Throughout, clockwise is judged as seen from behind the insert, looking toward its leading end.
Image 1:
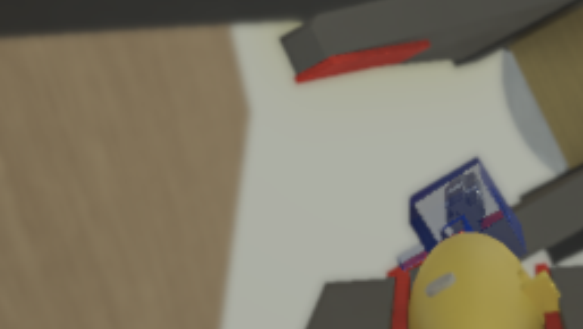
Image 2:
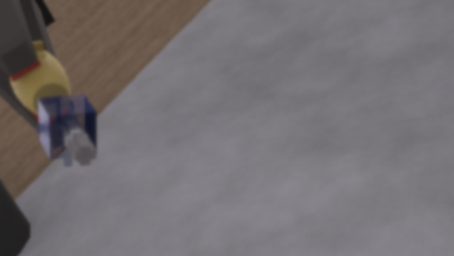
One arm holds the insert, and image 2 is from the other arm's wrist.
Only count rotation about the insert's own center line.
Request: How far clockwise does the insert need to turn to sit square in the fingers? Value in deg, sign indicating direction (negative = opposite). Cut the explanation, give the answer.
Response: 27
